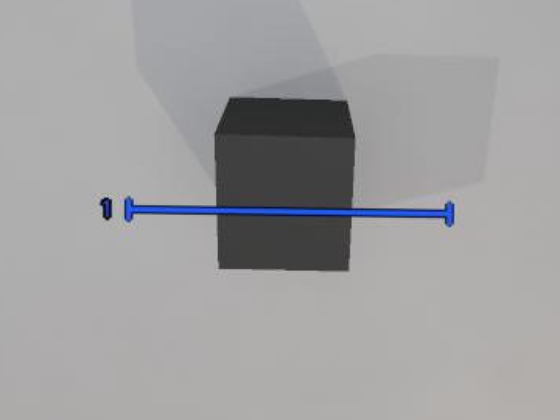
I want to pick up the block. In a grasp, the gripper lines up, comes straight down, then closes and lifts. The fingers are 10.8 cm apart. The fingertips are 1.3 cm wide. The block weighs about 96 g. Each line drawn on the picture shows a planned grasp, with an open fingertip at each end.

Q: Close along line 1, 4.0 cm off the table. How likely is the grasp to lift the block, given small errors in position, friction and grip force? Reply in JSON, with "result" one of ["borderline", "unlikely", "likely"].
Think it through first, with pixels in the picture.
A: Open fingertips: [128, 209] and [449, 213]
Way in: clear.
The fingers overlap it by 1.8 cm from their tips.
Width at the pads: 4.2 cm
Once gripped, the pads press on it head-on.
Weight: about 96 g
Center of mass: [286, 179], 0.7 cm horizontally from the middle of where it's gripped
The pads can hold that.
Answer: {"result": "likely"}
